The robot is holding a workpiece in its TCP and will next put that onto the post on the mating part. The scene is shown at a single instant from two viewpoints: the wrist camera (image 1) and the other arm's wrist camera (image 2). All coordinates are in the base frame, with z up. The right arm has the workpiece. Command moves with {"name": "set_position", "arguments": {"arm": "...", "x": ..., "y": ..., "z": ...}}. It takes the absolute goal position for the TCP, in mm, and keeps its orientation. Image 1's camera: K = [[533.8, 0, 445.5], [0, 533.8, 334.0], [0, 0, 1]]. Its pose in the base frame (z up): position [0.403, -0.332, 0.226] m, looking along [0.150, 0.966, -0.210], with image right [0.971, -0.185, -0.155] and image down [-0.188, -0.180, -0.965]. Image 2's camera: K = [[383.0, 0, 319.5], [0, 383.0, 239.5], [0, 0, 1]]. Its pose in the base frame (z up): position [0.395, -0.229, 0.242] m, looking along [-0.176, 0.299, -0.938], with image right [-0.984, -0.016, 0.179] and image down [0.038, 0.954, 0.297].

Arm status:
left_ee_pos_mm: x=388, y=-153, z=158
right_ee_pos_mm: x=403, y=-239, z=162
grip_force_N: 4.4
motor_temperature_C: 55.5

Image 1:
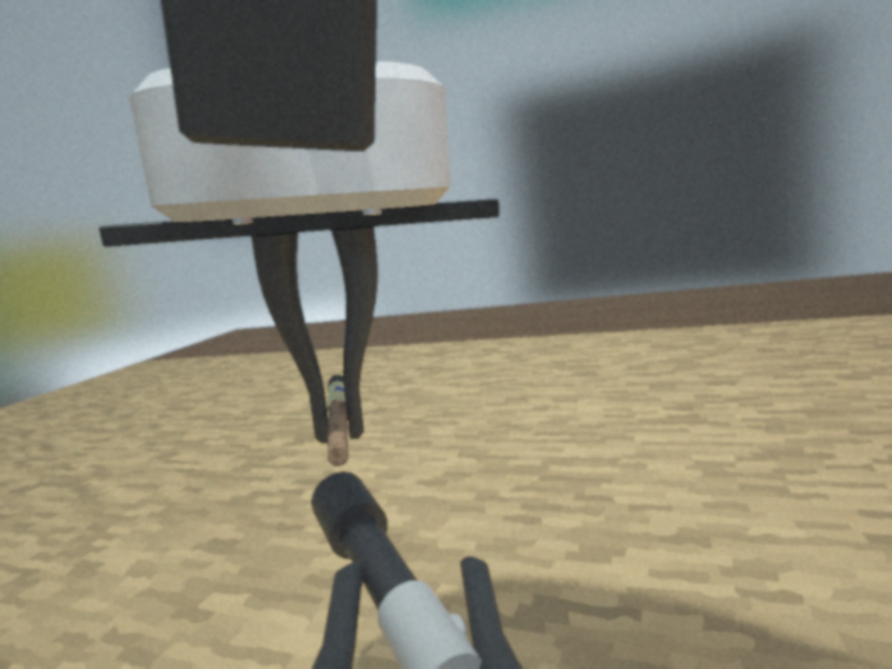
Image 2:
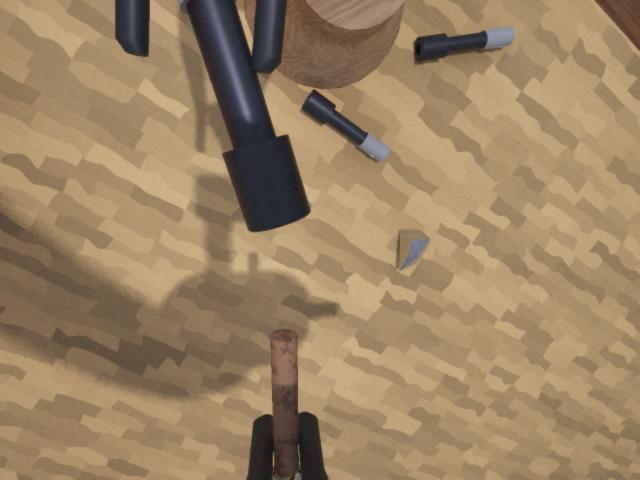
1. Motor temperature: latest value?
55.5 C
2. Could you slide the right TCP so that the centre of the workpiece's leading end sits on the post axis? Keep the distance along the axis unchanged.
{"name": "set_position", "arguments": {"arm": "right", "x": 402, "y": -239, "z": 159}}
